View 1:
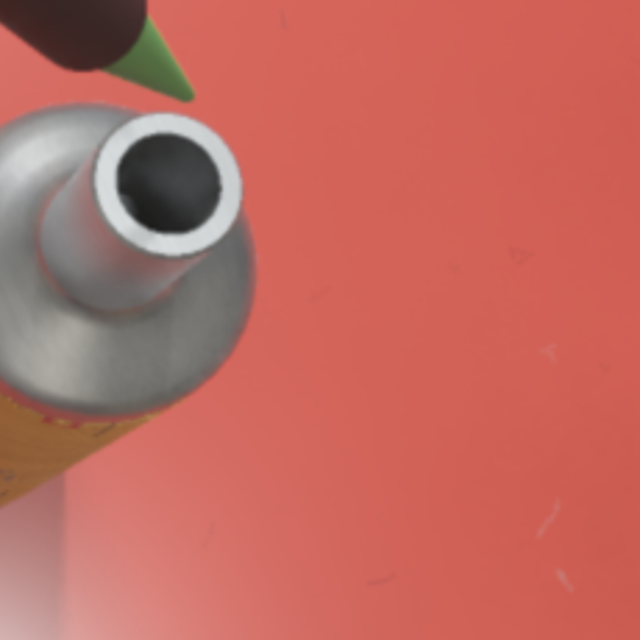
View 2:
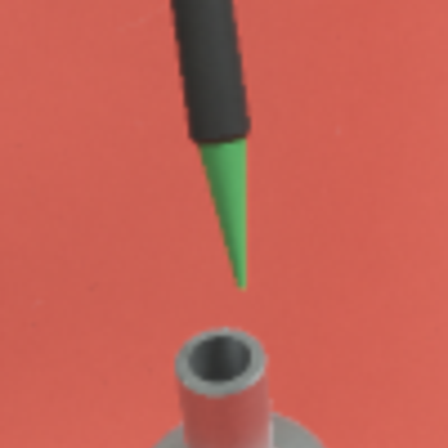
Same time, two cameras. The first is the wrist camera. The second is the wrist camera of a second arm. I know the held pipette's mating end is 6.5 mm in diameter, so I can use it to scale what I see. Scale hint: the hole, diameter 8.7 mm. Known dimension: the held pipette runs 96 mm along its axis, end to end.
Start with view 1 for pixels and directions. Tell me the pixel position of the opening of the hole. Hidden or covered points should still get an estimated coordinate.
(168, 183)
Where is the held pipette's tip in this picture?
(187, 95)
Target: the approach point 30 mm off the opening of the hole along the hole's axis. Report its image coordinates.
(283, 69)
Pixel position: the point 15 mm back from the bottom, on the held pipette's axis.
(118, 38)
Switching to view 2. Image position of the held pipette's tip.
(241, 288)
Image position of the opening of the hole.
(219, 359)
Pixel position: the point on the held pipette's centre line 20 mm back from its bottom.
(221, 139)
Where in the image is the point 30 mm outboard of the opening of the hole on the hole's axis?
(200, 189)
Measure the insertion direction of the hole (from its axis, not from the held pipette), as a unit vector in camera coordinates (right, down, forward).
[0.06, 0.82, 0.57]
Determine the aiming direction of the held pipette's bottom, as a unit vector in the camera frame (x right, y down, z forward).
[0.14, 0.99, 0.03]
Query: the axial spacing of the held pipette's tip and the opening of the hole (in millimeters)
11.0 mm
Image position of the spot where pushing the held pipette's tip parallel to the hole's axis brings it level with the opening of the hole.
(247, 347)
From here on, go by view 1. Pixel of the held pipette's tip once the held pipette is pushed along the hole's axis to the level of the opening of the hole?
(151, 135)
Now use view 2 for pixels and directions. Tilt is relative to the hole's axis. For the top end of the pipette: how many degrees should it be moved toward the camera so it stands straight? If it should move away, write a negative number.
+33°
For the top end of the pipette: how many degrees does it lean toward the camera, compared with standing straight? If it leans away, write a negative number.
-33°
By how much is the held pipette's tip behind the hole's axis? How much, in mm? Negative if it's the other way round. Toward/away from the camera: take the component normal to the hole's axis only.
1.5
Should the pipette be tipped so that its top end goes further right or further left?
right
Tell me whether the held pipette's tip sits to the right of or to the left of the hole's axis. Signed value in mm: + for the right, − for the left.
3.9
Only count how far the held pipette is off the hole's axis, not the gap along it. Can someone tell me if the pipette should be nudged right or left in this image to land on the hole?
It should be nudged left.
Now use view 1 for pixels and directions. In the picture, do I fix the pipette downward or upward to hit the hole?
Fix it downward in the picture.
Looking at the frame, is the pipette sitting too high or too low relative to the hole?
Too high
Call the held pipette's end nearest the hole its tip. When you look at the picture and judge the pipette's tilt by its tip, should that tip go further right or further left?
The tip should go further left.
